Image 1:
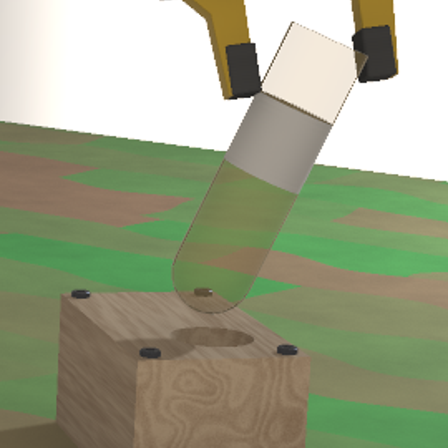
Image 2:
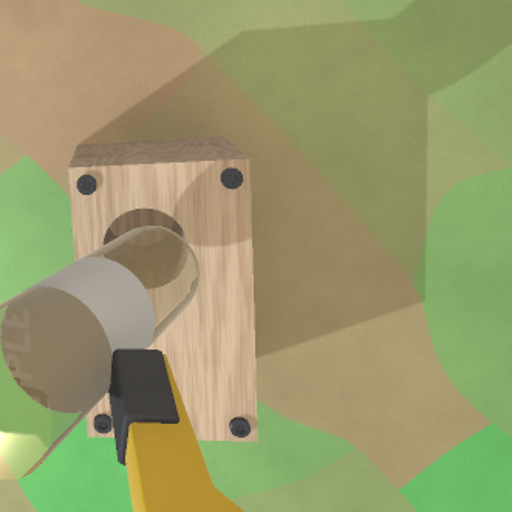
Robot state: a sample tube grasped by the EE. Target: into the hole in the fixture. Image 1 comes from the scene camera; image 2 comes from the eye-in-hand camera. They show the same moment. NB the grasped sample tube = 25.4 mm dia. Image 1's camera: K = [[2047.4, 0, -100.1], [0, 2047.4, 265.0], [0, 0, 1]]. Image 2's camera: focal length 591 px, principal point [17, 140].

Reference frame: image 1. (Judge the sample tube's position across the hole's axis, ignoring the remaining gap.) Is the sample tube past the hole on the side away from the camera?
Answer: No

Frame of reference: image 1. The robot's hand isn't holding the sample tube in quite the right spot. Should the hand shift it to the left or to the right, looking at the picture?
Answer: It should shift it to the right.

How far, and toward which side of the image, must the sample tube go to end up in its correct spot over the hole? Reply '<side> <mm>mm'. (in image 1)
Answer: right 5.8mm

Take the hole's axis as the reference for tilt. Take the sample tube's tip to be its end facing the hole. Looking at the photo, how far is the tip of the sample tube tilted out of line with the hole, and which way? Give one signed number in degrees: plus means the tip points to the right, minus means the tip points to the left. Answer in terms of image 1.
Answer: -23.0°
